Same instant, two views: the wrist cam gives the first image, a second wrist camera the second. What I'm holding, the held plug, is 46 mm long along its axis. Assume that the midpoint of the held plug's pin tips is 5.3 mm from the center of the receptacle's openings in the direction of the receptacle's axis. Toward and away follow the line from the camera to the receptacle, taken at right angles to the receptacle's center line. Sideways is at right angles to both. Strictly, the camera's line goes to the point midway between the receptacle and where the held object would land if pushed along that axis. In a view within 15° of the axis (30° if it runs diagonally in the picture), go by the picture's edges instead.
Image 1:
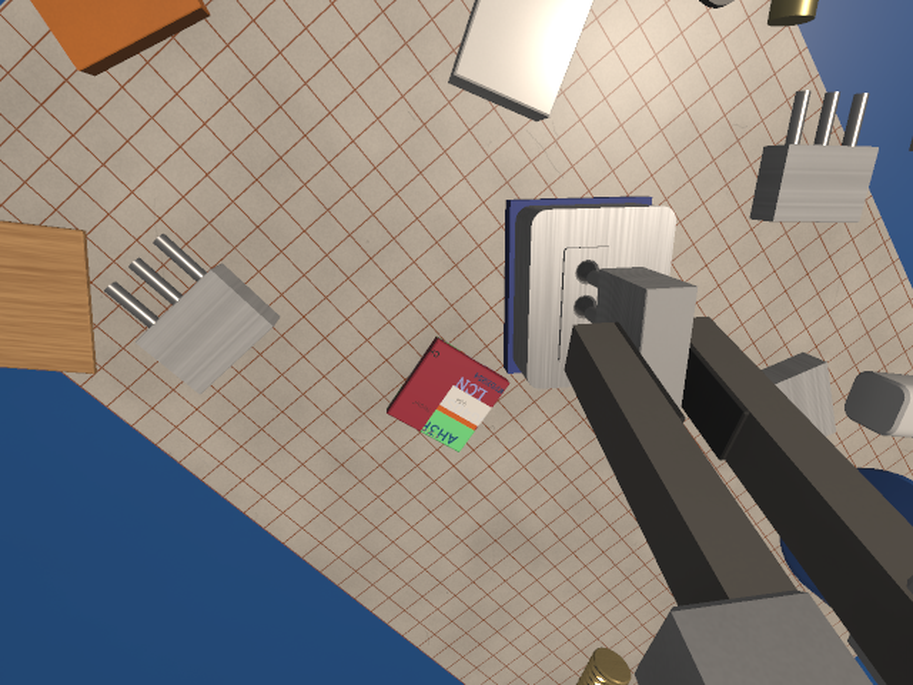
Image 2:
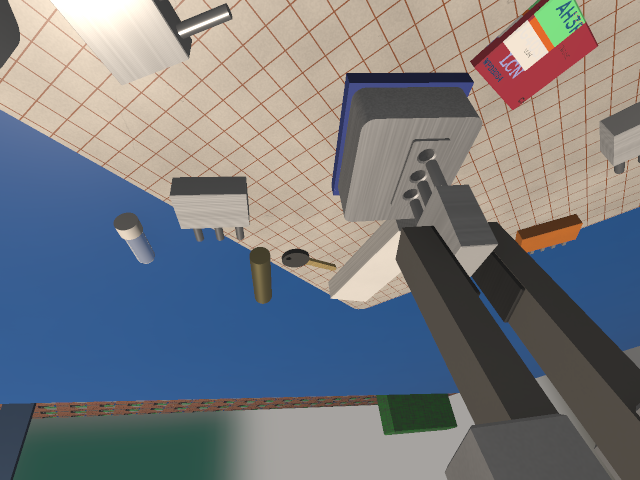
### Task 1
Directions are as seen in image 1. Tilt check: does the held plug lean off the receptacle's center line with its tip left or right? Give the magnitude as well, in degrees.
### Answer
0°
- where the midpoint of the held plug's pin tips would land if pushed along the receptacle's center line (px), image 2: x=418, y=175
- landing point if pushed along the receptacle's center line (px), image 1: x=584, y=309
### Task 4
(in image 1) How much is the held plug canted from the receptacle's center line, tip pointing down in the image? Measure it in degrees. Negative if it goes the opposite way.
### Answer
0
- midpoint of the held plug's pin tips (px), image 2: x=422, y=184
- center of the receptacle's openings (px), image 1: x=585, y=307
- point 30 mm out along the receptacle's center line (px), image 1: x=625, y=333
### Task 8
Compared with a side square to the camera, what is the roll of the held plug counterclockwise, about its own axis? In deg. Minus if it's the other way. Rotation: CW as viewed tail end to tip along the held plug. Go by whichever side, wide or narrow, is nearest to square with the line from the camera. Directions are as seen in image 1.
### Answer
34
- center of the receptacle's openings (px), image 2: x=418, y=176
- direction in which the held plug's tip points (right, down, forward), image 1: [-0.14, -0.32, 0.94]
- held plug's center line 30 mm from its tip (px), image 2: x=444, y=239
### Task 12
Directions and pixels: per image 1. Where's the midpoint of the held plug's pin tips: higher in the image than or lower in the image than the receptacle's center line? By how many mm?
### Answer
lower, 0.8 mm
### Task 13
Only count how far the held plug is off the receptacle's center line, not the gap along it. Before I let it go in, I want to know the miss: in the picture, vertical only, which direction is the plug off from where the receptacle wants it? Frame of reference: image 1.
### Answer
Down
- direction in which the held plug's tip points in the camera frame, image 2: [-0.12, -0.82, 0.57]
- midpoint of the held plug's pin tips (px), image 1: x=591, y=313
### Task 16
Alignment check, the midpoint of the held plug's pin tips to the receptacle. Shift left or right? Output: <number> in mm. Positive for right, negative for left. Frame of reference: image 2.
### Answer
-0.4
